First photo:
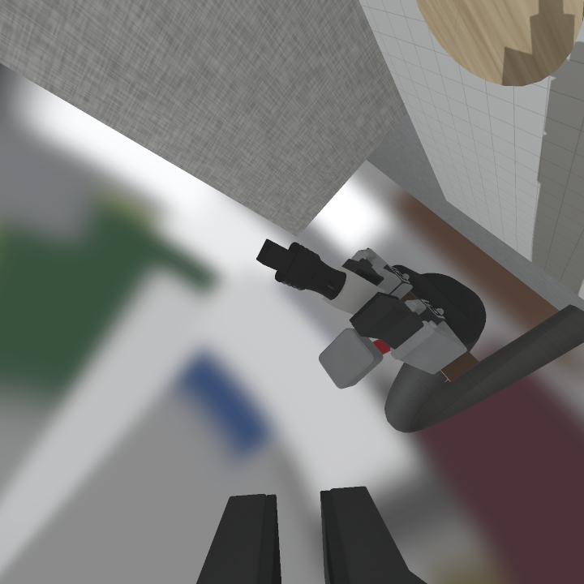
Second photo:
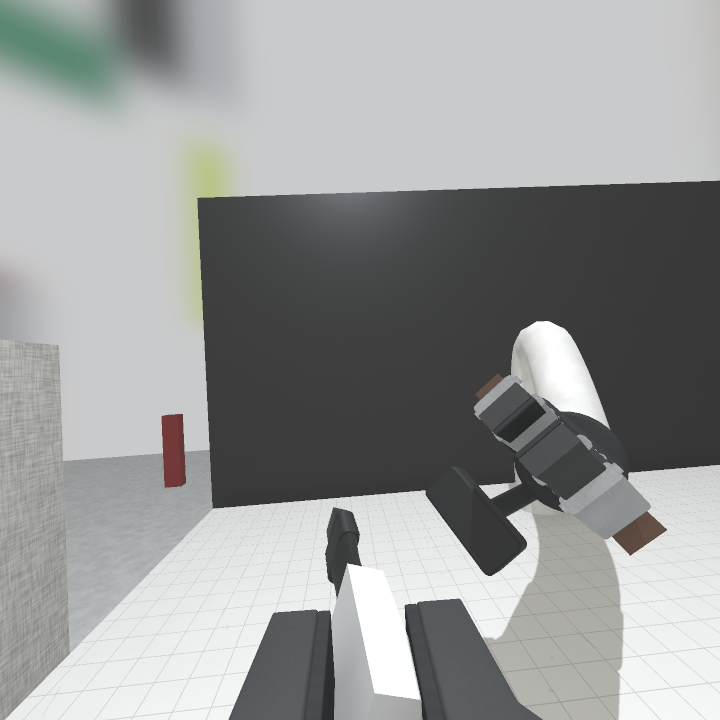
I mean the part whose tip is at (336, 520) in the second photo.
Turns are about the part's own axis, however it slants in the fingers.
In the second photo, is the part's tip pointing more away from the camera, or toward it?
away
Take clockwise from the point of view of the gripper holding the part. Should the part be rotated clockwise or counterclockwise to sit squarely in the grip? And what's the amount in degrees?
20 deg counterclockwise
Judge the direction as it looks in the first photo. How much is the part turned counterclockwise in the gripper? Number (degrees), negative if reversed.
20
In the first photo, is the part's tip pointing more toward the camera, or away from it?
toward
